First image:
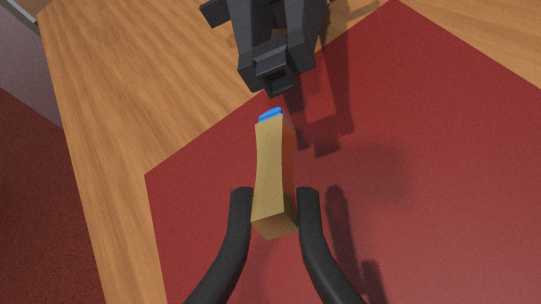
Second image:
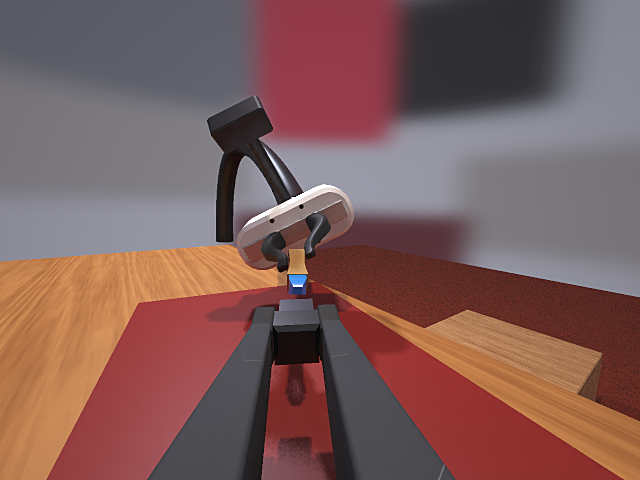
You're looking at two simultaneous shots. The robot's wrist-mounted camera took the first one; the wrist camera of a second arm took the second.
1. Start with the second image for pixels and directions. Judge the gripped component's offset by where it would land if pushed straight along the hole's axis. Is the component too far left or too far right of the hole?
right
